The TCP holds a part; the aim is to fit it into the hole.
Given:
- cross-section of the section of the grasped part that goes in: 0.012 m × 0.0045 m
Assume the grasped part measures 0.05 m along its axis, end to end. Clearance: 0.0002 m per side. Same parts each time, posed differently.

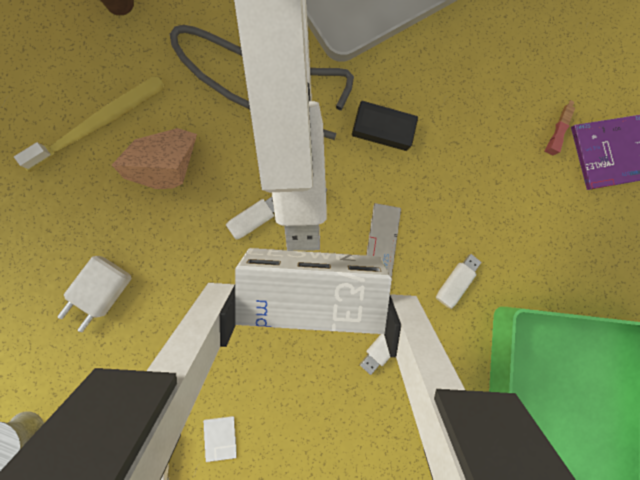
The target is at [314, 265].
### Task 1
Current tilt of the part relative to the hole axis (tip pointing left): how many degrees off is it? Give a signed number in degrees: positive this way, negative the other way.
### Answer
-6.4
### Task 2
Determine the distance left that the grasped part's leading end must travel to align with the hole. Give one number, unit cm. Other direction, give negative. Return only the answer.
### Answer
-0.44
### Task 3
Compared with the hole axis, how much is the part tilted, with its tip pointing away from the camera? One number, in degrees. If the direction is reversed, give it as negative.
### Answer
16.9
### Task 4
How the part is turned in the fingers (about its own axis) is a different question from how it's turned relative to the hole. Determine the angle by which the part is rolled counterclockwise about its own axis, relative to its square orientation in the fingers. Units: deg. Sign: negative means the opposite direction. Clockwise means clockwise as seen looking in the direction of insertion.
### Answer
-1.4
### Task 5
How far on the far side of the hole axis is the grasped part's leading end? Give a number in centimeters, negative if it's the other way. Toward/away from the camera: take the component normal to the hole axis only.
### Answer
-0.84
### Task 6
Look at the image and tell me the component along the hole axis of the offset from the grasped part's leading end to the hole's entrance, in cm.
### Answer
0.99

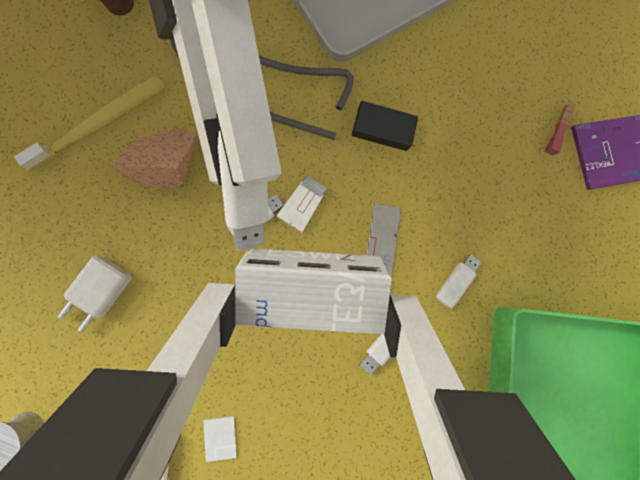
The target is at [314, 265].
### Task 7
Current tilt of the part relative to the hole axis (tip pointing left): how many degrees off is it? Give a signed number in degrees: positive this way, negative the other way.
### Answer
-2.5
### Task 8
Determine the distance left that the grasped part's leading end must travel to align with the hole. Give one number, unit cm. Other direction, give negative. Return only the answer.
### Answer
-2.73
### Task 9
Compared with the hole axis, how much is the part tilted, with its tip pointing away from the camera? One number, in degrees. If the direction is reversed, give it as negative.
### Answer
15.8
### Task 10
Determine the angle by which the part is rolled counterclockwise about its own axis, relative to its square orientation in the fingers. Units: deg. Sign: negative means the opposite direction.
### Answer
-1.6
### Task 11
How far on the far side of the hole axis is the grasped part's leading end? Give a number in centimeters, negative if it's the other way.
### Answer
1.94
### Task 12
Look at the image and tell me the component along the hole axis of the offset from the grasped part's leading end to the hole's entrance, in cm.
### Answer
0.15
